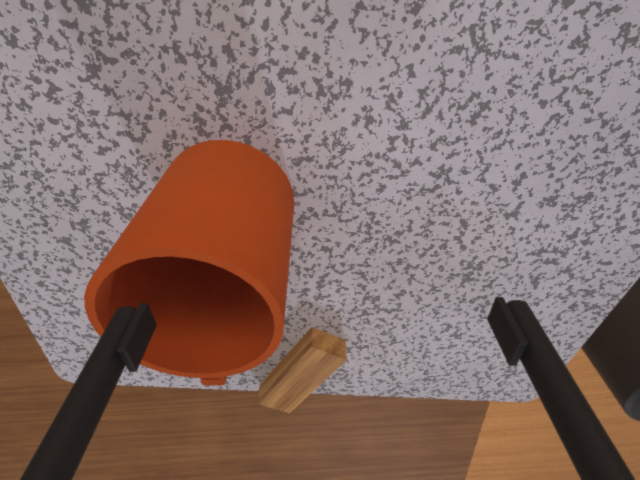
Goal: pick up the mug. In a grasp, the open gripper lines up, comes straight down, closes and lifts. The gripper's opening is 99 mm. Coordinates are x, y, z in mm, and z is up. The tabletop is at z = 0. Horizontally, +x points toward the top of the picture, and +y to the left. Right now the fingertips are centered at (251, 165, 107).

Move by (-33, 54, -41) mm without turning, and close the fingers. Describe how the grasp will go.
It's held firmly, and lifts cleanly.

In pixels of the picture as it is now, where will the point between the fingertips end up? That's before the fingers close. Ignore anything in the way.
(196, 291)

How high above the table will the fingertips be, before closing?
66 mm

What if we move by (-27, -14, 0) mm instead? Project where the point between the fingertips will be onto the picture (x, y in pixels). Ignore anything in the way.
(362, 365)

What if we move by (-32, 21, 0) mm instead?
(259, 374)

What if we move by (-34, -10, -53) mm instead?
(340, 274)

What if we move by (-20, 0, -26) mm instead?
(319, 295)
